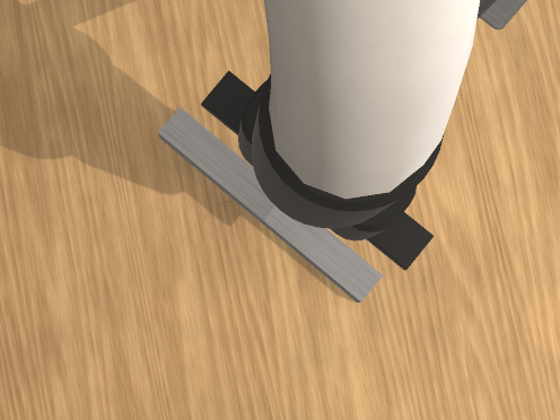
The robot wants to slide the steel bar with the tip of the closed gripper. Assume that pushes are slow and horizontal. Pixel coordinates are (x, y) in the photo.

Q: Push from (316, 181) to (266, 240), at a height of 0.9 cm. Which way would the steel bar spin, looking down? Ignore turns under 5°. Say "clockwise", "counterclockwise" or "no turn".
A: clockwise
